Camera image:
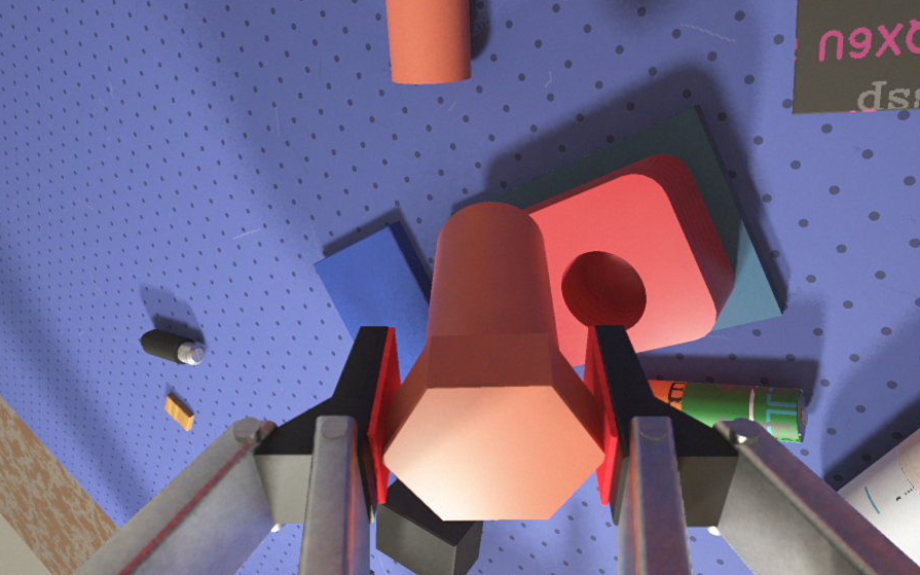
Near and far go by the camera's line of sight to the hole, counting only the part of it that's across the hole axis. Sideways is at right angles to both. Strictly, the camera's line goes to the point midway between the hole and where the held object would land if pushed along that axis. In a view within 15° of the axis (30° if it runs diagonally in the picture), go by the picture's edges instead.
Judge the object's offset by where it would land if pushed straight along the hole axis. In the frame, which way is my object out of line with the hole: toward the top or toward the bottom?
top
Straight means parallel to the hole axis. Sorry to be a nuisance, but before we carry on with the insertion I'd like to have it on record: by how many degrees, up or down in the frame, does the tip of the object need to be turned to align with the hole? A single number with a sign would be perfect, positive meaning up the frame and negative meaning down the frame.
-28.6°
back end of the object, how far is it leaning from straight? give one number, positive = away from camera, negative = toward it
-13.5°
